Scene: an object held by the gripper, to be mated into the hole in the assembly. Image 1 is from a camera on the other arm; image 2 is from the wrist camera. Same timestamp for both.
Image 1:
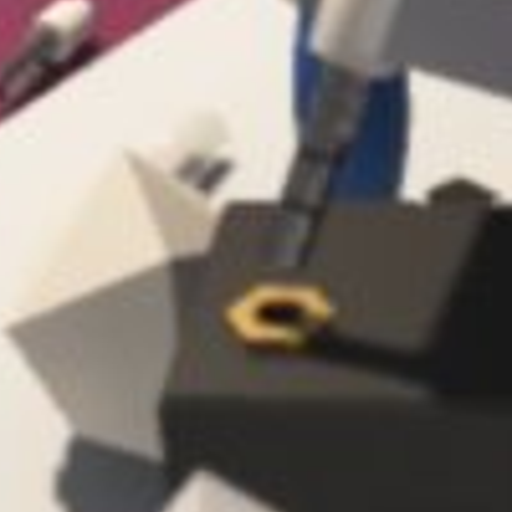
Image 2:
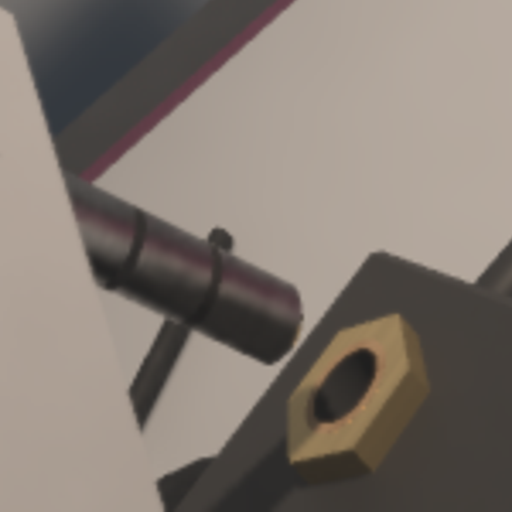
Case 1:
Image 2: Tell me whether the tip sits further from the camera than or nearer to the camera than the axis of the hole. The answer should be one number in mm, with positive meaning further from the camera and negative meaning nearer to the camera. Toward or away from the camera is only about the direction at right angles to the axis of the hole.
-0.6

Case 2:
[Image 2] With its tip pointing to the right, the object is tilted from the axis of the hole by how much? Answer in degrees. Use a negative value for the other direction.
18.7

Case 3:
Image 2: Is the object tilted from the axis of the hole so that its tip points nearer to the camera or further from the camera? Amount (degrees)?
Further, 12.7 deg

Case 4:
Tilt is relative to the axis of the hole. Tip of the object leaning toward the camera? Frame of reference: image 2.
No
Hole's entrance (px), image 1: (279, 312)
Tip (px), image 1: (280, 264)
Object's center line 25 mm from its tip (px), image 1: (340, 92)
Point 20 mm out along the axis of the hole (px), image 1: (269, 181)
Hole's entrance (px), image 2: (345, 385)
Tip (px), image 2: (285, 326)
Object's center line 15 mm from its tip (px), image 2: (138, 255)
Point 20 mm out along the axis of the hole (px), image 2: (184, 203)
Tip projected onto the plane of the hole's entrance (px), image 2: (344, 393)
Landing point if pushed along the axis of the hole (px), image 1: (284, 310)

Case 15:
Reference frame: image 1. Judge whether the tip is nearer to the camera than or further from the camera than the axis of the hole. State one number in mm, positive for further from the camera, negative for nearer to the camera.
0.4

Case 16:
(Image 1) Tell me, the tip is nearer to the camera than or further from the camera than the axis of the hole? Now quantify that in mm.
Further, 0.4 mm
